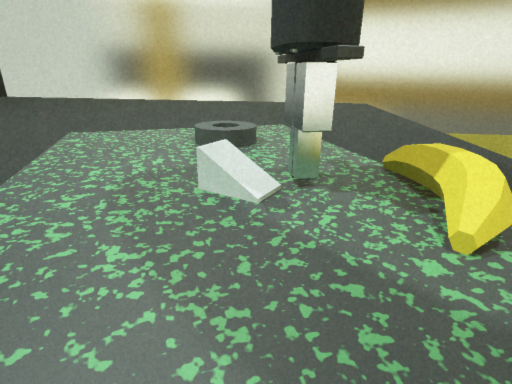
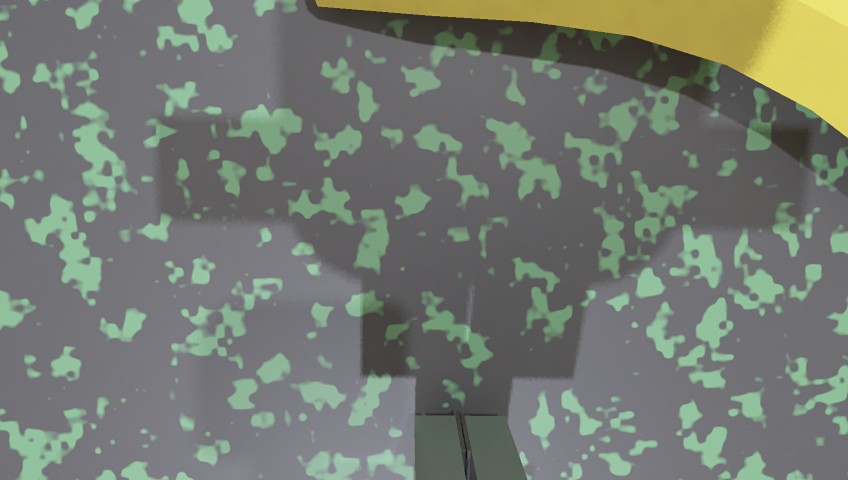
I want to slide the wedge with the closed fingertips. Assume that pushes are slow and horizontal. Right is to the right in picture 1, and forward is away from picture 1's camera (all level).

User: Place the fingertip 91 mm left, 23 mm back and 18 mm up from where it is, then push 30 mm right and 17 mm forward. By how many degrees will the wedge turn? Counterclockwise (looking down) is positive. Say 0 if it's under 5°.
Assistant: -22
